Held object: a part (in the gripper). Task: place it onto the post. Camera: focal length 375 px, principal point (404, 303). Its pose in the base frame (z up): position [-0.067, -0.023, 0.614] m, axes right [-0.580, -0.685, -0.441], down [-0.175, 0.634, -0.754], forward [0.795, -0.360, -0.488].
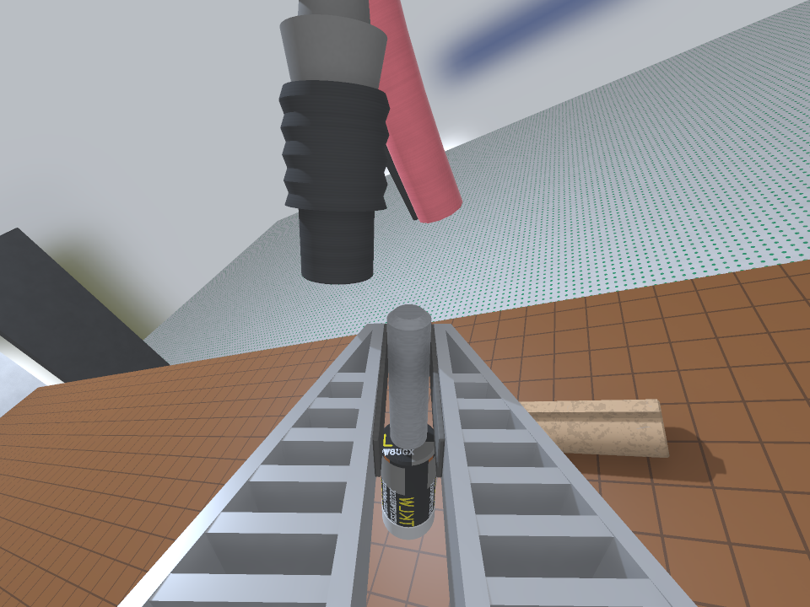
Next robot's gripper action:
Tilt the part's back end 4° left and 9° to the near side, pivoting on its leading end. Shift the part 0.015 m right and 0.013 m to the near side. Then slide it straight on.

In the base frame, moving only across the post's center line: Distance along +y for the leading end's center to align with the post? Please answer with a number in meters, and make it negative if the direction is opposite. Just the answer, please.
-0.004

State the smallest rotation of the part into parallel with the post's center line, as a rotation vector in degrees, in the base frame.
[-8, -5, -4]
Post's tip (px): (409, 311)
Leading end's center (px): (337, 274)
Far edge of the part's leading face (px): (339, 266)
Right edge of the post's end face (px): (423, 310)
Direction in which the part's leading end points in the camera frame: [-0.05, 0.94, 0.34]
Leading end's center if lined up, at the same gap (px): (409, 297)
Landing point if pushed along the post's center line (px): (339, 288)
